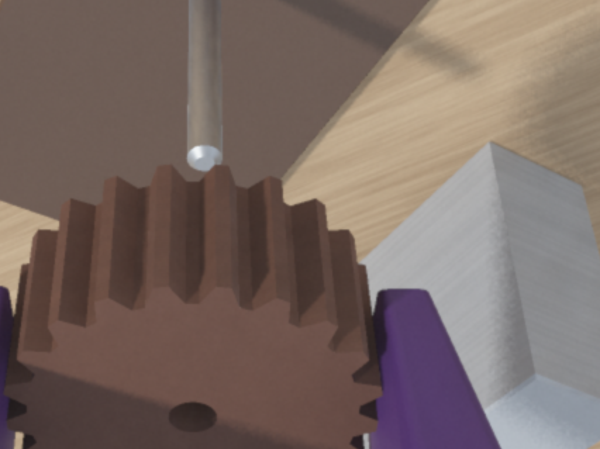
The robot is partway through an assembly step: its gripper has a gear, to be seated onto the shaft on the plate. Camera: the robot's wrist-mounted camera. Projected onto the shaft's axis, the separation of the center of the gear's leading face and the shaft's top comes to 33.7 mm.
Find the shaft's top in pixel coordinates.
[204, 163]
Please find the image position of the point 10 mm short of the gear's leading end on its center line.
[192, 361]
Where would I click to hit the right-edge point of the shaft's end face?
[214, 163]
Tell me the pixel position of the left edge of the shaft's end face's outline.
[194, 163]
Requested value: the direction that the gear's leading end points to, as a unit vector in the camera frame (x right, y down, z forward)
[0.01, -0.73, 0.68]
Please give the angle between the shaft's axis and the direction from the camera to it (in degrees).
45
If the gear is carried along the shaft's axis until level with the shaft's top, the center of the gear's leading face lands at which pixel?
[194, 100]
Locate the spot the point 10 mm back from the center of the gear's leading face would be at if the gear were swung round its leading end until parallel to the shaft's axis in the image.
[192, 365]
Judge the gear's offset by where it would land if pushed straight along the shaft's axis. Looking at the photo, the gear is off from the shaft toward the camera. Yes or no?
Yes
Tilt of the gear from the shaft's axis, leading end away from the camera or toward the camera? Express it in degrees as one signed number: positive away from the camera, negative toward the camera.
5
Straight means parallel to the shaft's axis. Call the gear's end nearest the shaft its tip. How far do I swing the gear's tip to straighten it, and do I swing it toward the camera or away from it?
5°, toward the camera
